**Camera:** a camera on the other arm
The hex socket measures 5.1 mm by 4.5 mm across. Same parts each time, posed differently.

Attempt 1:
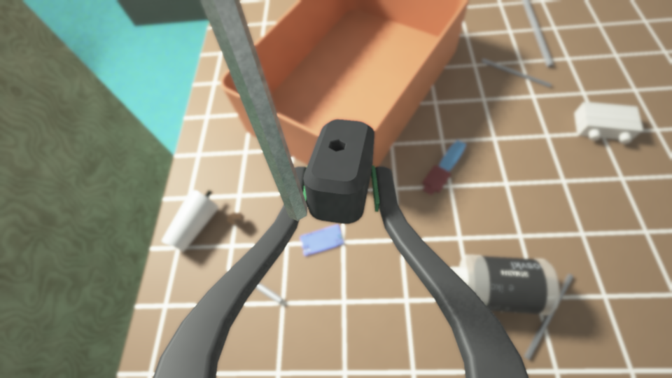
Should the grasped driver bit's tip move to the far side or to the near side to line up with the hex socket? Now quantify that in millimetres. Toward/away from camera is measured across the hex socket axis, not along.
Far side, 30.3 mm

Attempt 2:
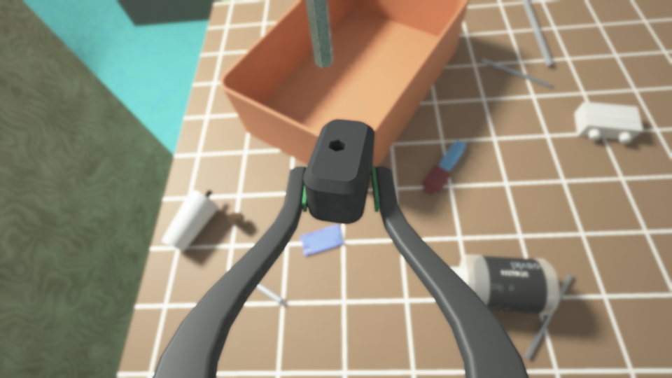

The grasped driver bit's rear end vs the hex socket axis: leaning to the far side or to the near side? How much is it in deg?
Near side, 7°

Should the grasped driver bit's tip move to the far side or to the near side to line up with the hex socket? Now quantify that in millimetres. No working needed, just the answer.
0.0 mm

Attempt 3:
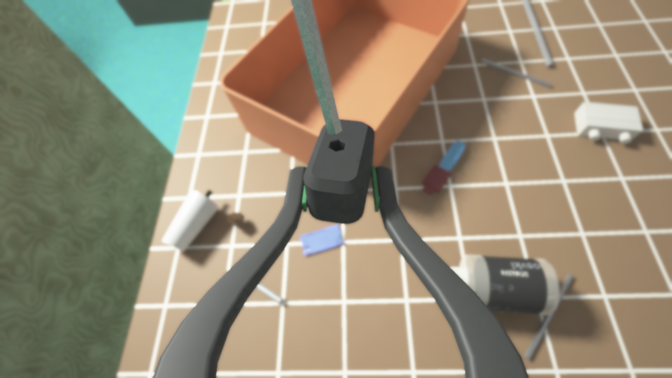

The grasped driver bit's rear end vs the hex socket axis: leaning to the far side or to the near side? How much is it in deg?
Far side, 3°

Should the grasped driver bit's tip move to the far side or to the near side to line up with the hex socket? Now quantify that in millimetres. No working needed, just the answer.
Far side, 3.5 mm

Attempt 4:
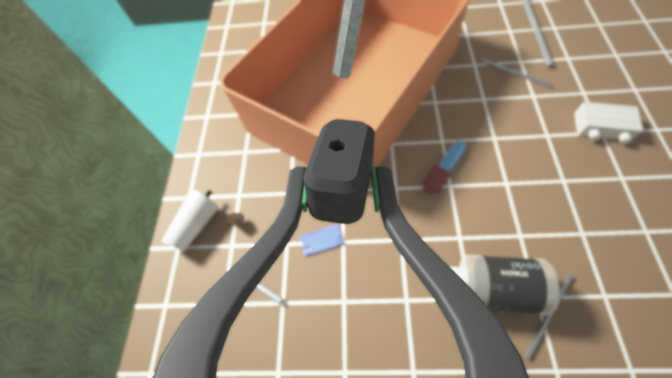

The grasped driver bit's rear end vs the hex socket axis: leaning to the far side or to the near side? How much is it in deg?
Far side, 10°

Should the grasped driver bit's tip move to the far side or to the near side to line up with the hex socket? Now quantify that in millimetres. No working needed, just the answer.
Far side, 1.7 mm

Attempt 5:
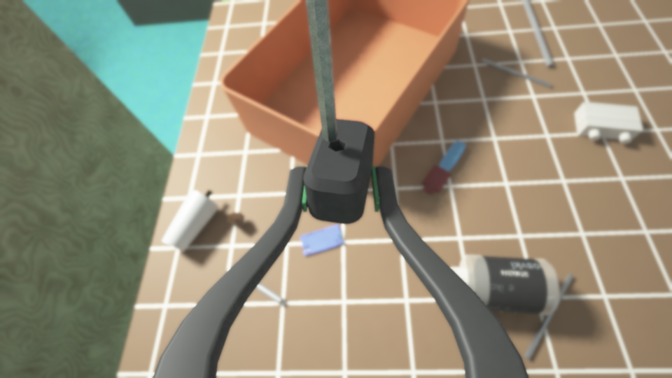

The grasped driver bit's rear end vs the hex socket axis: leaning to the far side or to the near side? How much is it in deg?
Near side, 5°

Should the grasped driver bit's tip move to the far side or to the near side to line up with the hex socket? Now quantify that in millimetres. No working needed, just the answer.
Far side, 0.9 mm

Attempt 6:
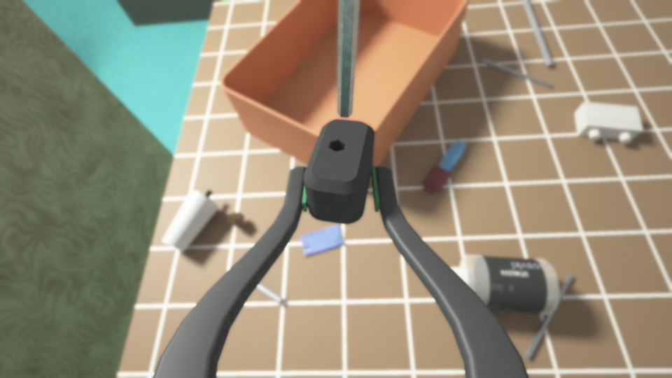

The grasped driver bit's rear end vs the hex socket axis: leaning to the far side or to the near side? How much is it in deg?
Near side, 3°

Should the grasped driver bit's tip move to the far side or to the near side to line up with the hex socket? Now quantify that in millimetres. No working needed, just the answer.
Near side, 4.0 mm
